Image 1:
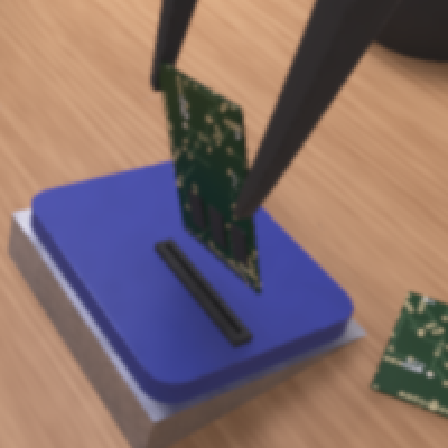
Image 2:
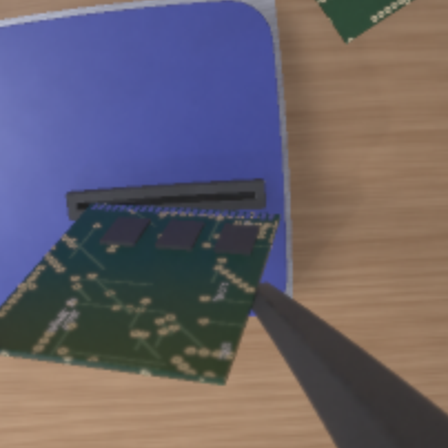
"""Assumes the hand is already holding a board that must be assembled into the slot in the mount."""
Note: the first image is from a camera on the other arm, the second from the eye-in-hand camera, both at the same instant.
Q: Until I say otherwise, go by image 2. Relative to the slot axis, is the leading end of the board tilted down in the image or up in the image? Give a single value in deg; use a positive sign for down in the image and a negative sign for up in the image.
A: -12

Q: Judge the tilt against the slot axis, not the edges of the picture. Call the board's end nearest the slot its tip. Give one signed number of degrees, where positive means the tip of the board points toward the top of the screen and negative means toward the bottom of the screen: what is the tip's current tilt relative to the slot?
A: 12

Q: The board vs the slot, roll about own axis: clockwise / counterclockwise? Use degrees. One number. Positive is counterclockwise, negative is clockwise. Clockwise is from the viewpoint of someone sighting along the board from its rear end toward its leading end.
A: -2

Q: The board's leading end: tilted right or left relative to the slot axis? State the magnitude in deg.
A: 12 deg right

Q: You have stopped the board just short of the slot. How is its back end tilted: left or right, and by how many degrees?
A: Left, 12°

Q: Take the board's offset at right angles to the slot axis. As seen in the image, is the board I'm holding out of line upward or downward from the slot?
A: upward

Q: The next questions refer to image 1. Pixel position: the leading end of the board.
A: (220, 259)

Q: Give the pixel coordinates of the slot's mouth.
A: (201, 286)

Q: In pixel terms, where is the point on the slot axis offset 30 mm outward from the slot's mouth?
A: (215, 226)

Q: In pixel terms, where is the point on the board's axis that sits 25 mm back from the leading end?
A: (212, 201)

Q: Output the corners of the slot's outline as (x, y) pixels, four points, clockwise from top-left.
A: (164, 245), (169, 243), (243, 331), (238, 333)

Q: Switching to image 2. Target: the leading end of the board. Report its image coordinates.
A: (182, 210)

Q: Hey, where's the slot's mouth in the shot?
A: (165, 200)

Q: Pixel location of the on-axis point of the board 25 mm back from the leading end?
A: (156, 253)

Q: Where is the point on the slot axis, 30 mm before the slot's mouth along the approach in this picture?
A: (158, 224)

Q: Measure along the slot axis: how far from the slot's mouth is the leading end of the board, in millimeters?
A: 18.5 mm

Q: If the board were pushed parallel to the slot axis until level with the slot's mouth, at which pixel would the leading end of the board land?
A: (184, 196)

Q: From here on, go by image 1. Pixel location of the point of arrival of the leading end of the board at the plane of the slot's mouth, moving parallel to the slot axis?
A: (211, 295)

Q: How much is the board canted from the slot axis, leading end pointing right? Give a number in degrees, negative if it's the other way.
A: +17

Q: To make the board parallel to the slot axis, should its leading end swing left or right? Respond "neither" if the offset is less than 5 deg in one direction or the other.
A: Left
